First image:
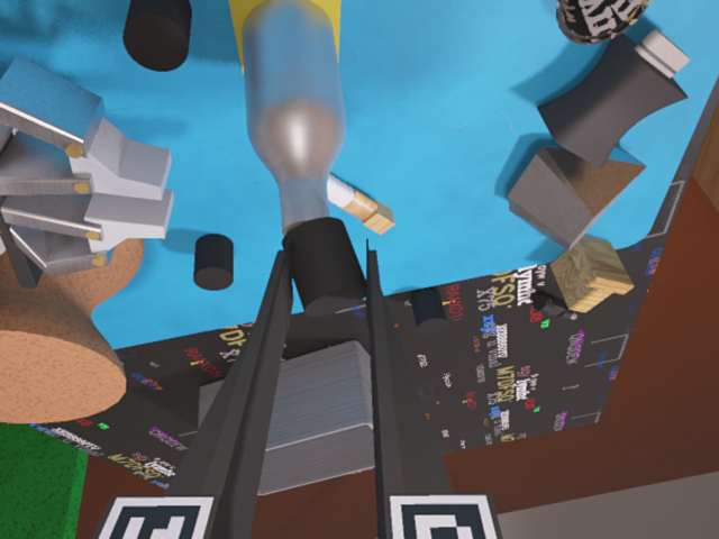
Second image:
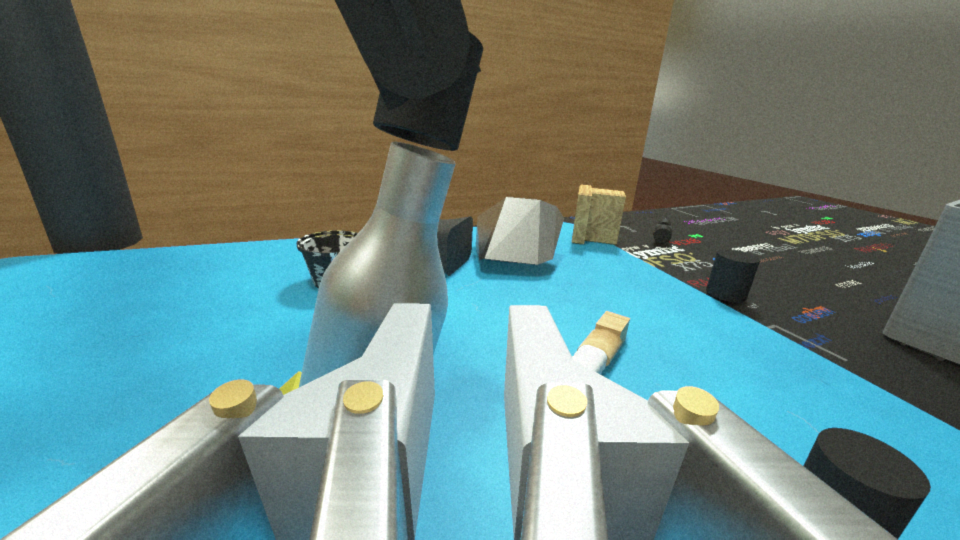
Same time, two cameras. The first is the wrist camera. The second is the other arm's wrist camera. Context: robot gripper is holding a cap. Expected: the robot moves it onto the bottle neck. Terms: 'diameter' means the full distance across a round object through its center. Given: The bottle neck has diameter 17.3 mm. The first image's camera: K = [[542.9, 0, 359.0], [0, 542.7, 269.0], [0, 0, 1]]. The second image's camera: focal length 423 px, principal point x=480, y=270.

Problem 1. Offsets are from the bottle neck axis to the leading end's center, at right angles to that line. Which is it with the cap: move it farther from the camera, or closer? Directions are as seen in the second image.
Move it closer to the camera, 1.6 mm.
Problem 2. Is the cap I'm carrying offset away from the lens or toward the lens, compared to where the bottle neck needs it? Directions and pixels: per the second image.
It's offset away from the lens.
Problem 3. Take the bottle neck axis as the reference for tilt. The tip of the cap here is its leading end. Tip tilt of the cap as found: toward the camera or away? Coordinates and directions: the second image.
As found, the tip is tilted 13° toward the camera.
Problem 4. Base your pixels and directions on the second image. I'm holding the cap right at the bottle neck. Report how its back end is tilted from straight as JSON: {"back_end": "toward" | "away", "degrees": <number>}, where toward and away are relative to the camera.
{"back_end": "away", "degrees": 13}
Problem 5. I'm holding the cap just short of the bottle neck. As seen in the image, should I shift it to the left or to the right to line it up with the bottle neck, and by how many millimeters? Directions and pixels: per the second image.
To the right, 2.9 mm
